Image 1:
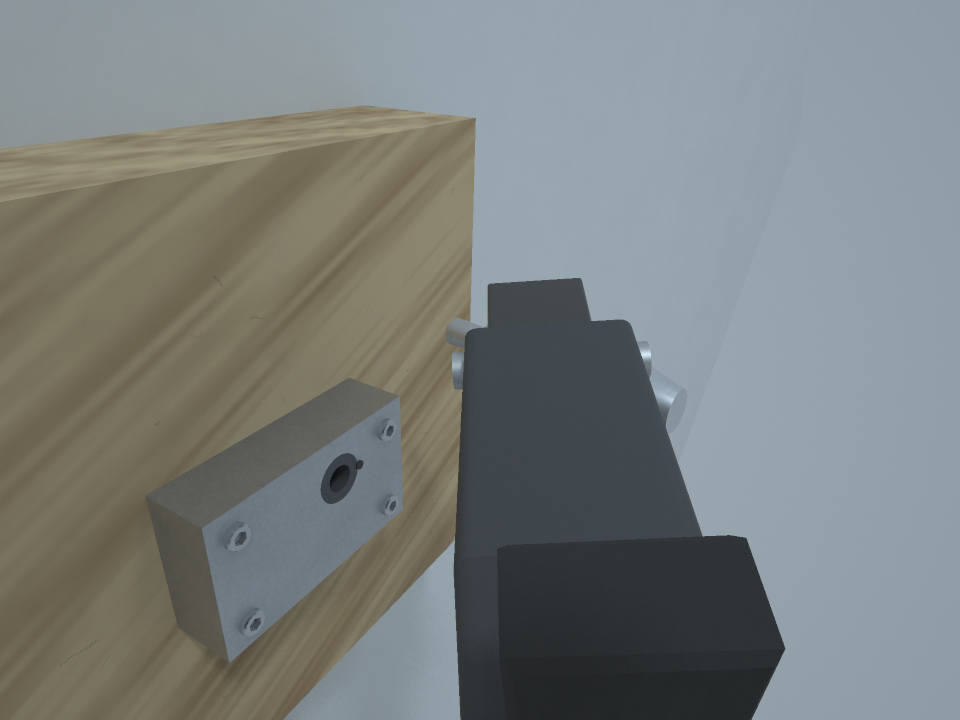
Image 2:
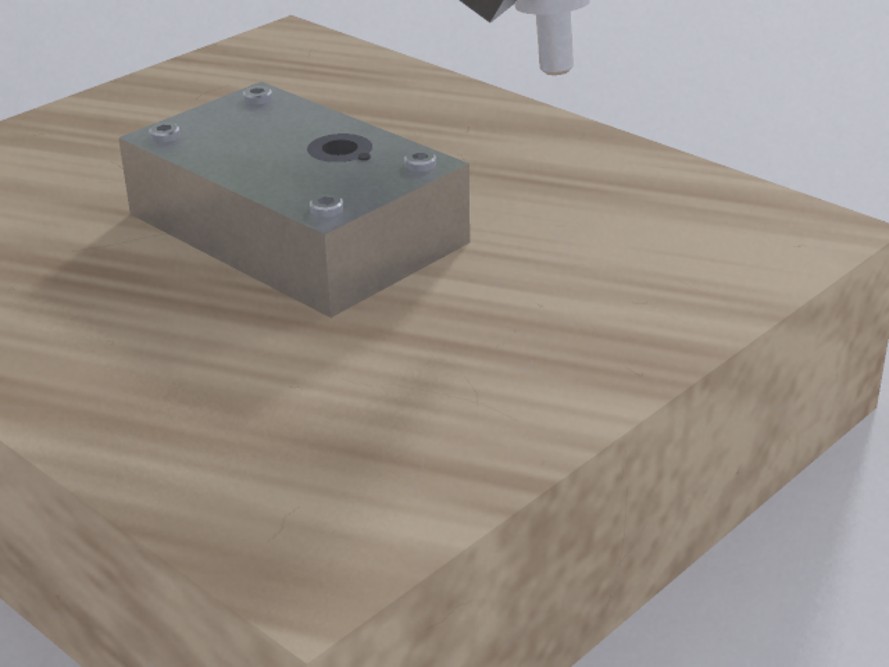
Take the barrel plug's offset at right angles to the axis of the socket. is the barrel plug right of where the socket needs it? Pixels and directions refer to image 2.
yes

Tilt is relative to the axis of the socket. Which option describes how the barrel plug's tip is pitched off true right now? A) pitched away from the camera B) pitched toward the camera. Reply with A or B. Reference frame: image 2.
B

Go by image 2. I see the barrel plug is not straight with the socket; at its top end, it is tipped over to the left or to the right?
It is tipped to the left.

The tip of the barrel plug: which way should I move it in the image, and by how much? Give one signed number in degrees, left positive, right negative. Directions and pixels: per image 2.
4.6°

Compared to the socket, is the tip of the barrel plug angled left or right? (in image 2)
Right.

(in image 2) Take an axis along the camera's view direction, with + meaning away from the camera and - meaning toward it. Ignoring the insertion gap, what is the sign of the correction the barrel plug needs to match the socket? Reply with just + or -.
-

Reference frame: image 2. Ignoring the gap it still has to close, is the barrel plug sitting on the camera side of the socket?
No

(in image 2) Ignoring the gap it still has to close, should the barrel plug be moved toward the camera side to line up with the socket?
Yes
